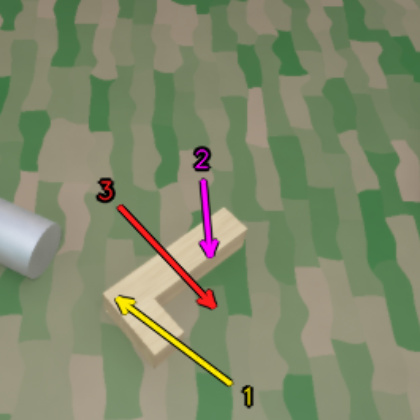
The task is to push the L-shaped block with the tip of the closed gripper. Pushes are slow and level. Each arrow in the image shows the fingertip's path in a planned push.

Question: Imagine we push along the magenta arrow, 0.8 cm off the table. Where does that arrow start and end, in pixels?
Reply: From [203, 181] to [210, 254]

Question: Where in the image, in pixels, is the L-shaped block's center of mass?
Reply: [172, 281]

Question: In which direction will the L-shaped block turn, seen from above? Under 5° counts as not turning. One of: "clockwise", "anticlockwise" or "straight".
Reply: clockwise
